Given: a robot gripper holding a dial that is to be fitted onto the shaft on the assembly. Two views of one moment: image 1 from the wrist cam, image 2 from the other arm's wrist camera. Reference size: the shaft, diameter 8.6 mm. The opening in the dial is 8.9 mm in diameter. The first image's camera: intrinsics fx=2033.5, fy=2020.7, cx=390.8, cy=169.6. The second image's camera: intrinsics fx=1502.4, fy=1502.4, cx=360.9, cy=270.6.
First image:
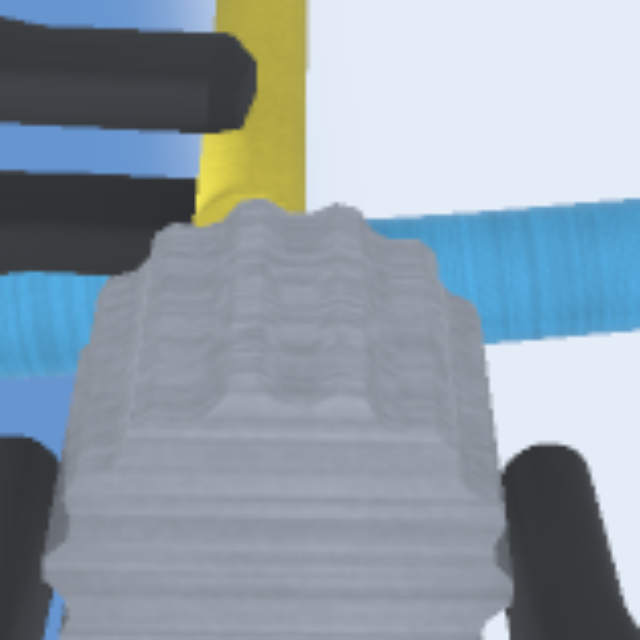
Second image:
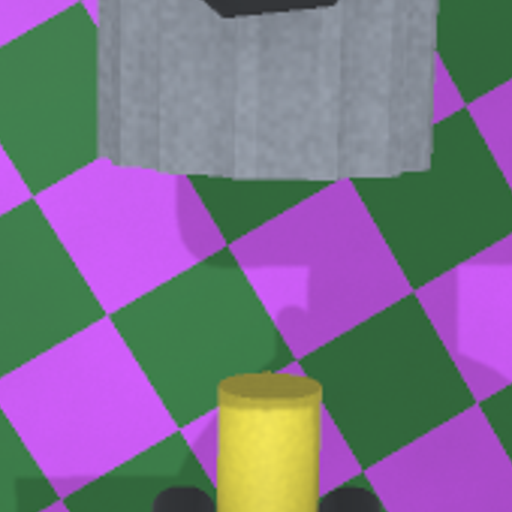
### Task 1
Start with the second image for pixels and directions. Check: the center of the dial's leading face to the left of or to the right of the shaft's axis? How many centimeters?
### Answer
0.08 cm left

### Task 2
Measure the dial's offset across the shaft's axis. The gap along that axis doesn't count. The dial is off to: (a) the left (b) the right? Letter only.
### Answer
a

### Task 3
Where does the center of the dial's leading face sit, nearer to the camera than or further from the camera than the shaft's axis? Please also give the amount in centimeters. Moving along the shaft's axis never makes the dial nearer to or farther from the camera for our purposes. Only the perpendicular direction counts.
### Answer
0.30 cm further

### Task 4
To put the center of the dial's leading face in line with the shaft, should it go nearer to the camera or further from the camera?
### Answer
Nearer
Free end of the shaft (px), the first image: (248, 242)
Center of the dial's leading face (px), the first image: (284, 372)
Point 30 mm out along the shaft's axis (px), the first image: (235, 485)
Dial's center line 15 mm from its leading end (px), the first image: (281, 511)
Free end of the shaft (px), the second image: (270, 385)
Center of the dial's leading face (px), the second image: (266, 158)
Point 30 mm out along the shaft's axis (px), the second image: (279, 23)
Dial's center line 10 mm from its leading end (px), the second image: (269, 37)
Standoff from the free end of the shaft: 1.87 cm
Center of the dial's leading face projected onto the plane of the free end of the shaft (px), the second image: (261, 376)
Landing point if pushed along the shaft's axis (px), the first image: (287, 232)
